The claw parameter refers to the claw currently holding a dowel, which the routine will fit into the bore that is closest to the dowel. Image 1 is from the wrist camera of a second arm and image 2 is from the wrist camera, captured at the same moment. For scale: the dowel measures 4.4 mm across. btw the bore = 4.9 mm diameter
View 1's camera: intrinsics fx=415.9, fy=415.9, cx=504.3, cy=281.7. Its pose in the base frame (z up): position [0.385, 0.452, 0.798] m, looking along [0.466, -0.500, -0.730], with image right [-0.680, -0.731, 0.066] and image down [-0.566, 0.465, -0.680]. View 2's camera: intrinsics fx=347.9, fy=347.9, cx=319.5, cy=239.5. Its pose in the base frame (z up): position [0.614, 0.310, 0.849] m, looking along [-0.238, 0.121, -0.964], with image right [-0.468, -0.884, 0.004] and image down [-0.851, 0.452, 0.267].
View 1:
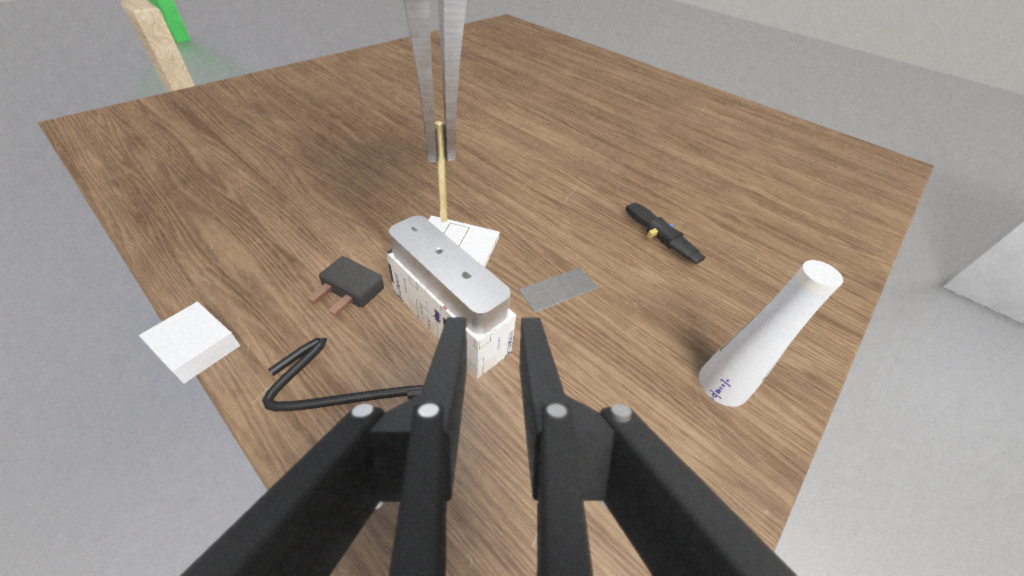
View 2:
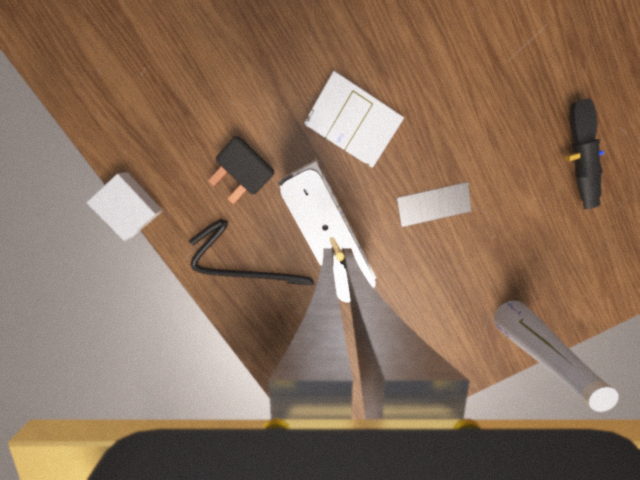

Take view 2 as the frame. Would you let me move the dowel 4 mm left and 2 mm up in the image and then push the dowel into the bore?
No. Swing the dowel's tail end 8° down in the image, pivoting on its tip. Then make that move, and push it straight in.
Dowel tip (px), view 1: (444, 221)
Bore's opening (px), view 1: (439, 251)
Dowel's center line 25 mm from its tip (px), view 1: (442, 184)
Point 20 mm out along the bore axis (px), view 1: (437, 228)
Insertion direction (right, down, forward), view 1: [-0.07, 0.68, 0.73]
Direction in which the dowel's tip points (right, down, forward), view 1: [-0.05, 0.77, 0.63]
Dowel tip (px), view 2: (332, 239)
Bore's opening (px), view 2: (325, 227)
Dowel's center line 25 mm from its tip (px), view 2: (334, 245)
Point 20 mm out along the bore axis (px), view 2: (325, 234)
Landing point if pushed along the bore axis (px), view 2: (330, 229)
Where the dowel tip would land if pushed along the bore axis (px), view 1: (445, 251)
